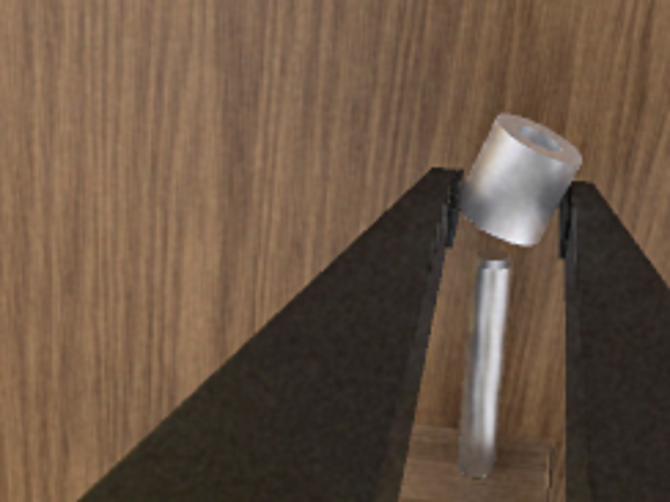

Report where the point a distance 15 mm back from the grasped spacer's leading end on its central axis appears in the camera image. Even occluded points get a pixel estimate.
(538, 141)
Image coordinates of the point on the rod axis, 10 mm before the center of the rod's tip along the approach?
(498, 199)
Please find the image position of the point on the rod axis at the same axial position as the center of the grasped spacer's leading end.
(496, 217)
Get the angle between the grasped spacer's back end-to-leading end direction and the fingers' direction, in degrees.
91°
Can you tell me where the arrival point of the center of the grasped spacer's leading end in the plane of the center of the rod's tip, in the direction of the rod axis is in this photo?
(494, 258)
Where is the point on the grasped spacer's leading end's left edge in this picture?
(456, 201)
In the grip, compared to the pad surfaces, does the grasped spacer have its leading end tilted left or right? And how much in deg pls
Left, 21°
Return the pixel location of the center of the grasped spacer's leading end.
(498, 220)
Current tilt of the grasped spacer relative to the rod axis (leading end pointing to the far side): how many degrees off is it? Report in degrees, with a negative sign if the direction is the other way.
-1
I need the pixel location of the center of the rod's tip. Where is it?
(493, 254)
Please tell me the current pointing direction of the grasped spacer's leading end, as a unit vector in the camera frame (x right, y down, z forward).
[-0.44, 0.79, 0.42]
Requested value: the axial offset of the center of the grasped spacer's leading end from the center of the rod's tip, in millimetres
6.9 mm
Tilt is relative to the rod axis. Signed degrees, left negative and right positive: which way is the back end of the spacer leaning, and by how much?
+21°
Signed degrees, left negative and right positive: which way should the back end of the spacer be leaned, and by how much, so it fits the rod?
-21°
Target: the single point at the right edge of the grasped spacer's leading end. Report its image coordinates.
(539, 239)
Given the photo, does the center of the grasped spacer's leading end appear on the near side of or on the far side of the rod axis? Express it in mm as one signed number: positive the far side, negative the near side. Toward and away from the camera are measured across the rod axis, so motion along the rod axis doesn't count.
-1.3
